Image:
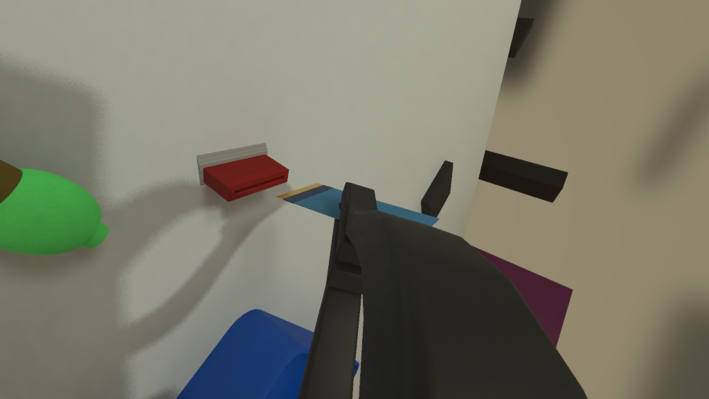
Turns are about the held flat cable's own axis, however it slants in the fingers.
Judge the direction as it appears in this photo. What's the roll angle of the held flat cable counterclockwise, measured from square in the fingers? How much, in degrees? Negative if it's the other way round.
5

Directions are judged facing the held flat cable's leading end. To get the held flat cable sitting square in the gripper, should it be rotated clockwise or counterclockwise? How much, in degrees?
5 degrees counterclockwise

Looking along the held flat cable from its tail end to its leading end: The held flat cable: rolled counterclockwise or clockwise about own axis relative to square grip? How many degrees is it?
5 degrees counterclockwise

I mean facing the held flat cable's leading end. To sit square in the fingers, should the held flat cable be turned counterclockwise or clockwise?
counterclockwise
